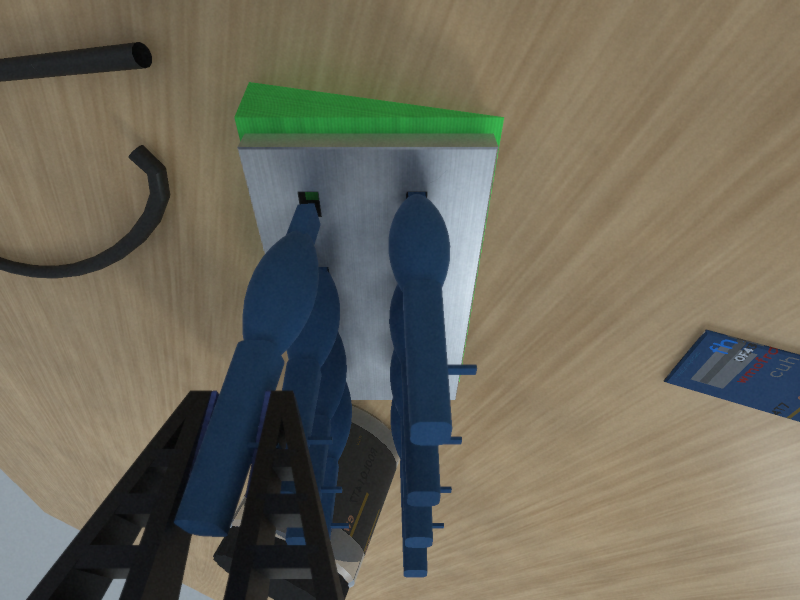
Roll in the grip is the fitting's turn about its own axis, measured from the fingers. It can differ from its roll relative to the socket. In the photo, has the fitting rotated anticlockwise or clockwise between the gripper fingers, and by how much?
It has rotated 8° anticlockwise between the fingers.
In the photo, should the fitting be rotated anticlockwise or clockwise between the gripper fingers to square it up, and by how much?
It should be rotated 8° clockwise between the fingers.
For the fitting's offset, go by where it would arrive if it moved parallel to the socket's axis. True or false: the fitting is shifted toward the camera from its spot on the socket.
False
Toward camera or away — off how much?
1.7 mm away from the camera.
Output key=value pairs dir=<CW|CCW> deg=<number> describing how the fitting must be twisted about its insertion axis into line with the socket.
dir=CW deg=8
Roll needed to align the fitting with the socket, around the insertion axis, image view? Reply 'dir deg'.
cw 8
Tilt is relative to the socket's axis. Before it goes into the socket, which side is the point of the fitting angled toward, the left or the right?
It's angled toward the right.
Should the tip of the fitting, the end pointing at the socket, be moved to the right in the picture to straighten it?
No
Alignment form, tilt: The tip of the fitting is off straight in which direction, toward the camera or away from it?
The tip is off straight by 4° toward the camera.
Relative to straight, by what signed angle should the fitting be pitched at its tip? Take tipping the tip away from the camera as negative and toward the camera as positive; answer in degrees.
-4°
